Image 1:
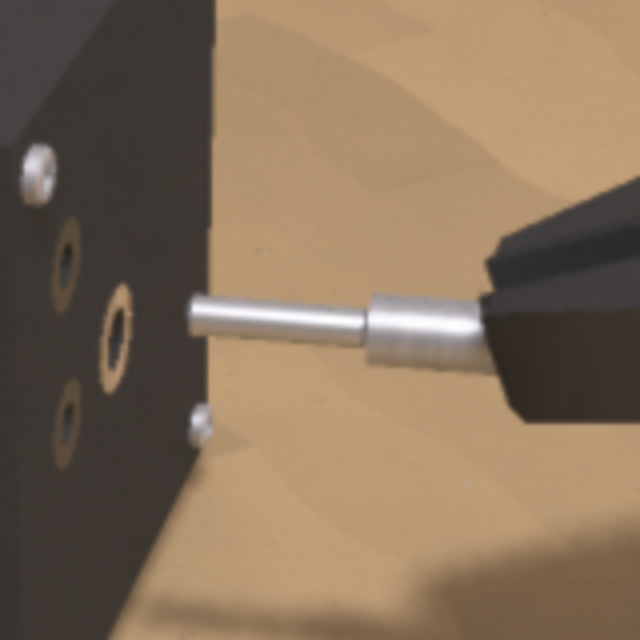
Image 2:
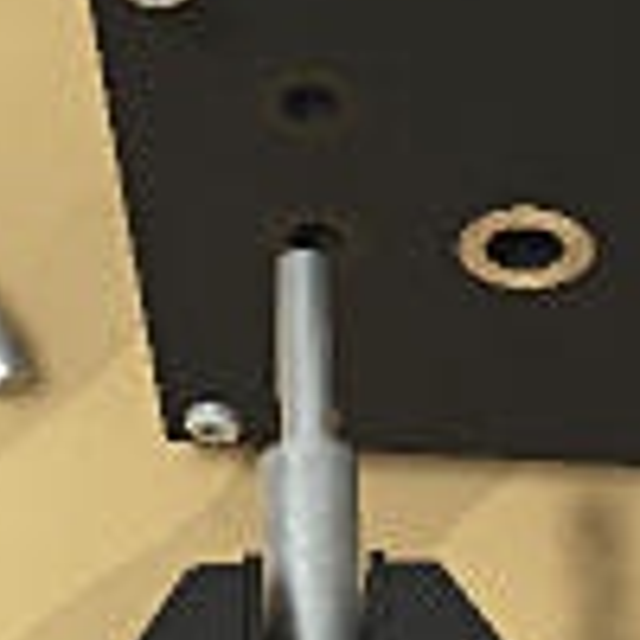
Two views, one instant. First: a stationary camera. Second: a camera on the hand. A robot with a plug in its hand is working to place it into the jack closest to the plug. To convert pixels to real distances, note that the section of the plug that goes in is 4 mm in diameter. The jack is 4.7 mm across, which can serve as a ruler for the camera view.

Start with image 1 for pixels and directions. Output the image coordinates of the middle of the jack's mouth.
(65, 265)

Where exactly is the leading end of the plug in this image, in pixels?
(187, 314)

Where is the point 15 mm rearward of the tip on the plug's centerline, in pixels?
(339, 326)

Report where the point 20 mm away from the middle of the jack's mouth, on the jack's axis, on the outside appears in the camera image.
(262, 291)

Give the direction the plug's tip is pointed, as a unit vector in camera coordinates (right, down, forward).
[-0.98, -0.10, 0.19]

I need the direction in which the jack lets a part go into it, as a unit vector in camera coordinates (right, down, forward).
[-0.95, -0.16, 0.27]

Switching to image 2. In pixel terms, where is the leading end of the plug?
(302, 259)

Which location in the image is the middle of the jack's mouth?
(310, 104)

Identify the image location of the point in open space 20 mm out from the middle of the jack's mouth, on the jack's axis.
(291, 313)

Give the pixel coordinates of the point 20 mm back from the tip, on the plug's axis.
(309, 486)

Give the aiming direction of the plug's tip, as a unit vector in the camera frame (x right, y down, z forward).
[-0.01, -0.88, 0.47]

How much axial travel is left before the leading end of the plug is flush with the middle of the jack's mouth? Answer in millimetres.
12.5 mm

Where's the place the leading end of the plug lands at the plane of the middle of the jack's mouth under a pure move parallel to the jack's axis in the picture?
(313, 134)

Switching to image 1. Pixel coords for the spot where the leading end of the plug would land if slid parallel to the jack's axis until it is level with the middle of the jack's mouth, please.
(66, 298)

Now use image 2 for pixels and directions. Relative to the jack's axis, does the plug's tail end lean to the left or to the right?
Right

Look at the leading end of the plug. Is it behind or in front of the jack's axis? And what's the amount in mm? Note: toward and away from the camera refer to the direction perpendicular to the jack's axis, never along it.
3.7 mm behind

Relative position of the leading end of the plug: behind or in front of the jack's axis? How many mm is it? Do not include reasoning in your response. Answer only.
3.7 mm behind

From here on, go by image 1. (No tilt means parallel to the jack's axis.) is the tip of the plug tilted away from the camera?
no

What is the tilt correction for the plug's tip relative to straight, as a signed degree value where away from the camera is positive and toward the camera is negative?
+4.8°
